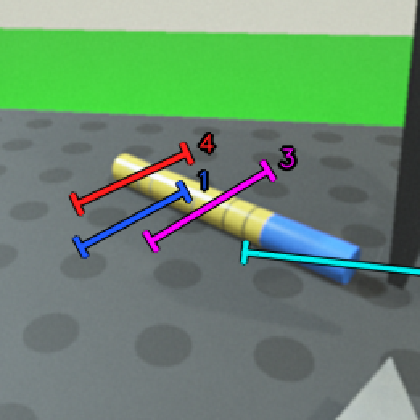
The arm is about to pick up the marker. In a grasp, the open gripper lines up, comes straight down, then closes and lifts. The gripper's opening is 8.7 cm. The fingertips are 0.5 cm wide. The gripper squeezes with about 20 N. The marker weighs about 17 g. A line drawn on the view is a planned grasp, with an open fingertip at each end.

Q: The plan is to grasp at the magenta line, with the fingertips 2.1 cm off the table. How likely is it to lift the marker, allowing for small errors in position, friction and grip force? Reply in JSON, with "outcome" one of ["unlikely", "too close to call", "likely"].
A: {"outcome": "unlikely"}
